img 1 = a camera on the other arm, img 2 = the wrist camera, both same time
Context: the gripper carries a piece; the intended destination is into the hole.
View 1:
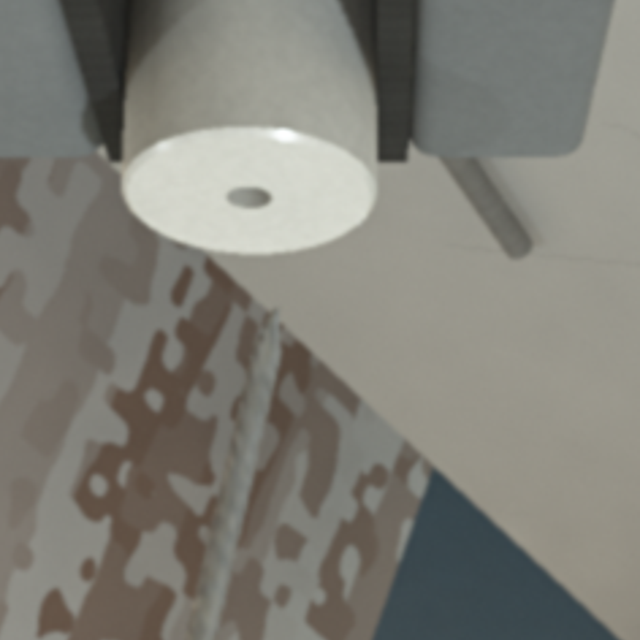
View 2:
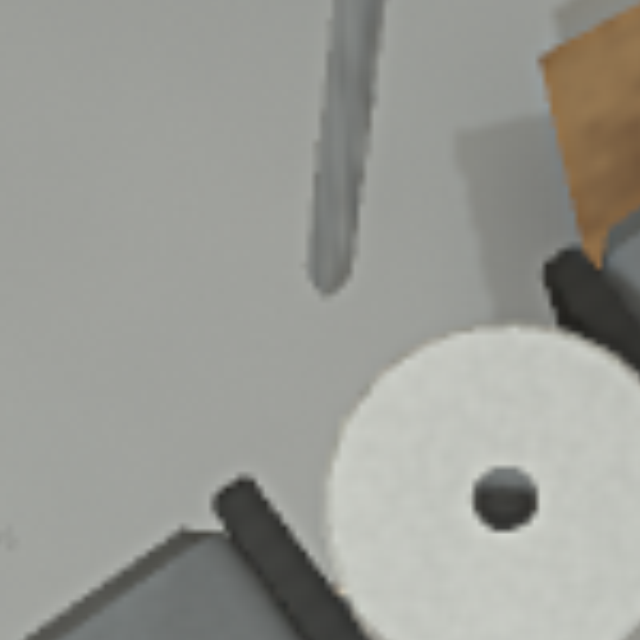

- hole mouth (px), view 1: [249, 197]
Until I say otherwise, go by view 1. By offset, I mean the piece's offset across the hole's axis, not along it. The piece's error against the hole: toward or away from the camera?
Away
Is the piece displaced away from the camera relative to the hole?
Yes
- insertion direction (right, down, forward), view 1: [0.00, -0.94, 0.35]
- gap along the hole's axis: 2.3 mm
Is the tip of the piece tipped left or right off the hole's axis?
right
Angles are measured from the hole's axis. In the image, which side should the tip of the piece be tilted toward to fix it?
Left
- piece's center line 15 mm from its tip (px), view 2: [341, 157]
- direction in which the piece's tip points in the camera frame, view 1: [0.20, -0.94, 0.27]
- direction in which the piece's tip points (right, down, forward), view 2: [-0.13, 0.39, 0.91]
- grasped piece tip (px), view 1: [276, 308]
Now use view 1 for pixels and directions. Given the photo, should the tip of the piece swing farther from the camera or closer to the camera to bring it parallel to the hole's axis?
farther
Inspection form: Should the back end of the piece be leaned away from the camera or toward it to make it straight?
The back end should be leaned 5° toward the camera.
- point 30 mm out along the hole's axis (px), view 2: [475, 353]
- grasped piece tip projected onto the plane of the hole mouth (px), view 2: [329, 307]
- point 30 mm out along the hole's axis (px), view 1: [239, 624]
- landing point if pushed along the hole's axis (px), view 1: [276, 279]
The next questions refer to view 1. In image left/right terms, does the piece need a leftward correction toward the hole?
Yes
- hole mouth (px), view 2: [505, 498]
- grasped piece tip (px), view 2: [325, 295]
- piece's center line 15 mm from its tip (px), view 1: [231, 505]
